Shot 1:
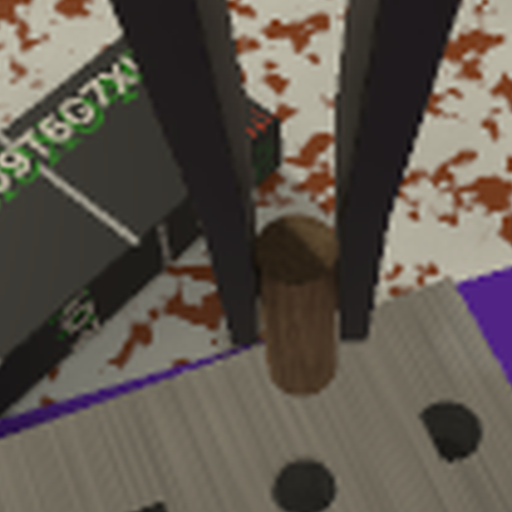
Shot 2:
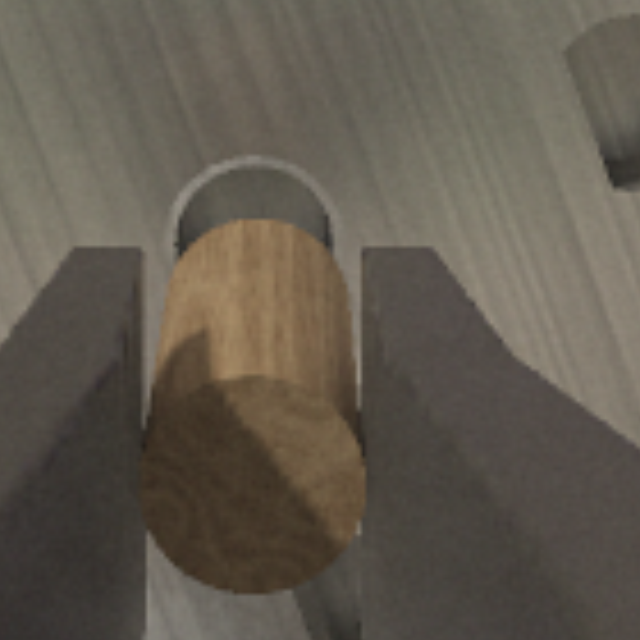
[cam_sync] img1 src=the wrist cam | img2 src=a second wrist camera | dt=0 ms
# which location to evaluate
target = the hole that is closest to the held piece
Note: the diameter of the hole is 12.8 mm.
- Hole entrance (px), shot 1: [305, 485]
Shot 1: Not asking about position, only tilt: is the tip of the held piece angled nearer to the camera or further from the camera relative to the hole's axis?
Further
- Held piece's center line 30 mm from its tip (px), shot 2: [253, 440]
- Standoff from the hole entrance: 44.4 mm
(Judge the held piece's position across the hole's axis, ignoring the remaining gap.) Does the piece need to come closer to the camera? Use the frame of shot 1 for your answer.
Yes.
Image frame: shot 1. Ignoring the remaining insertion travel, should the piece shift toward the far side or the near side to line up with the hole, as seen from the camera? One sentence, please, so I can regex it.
It should shift toward the near side.
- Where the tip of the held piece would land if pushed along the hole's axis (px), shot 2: [256, 207]
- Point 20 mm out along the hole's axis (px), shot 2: [254, 290]
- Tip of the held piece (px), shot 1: [302, 365]
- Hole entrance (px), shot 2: [254, 246]
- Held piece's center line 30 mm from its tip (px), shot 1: [297, 278]
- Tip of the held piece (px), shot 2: [257, 309]
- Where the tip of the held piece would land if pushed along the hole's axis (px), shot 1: [305, 472]
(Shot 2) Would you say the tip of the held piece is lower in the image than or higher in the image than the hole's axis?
Higher
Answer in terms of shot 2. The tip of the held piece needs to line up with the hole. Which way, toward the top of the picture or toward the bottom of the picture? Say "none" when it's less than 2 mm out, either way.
Down
